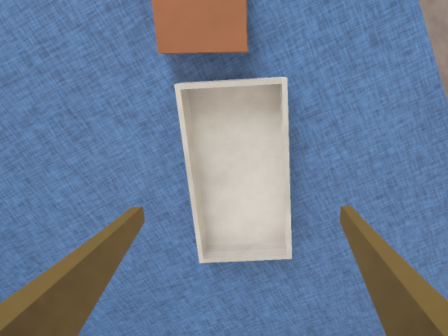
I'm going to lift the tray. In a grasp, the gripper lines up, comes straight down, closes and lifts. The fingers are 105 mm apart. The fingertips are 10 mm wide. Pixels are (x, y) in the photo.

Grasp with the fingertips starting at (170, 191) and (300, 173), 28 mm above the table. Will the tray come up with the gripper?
No.
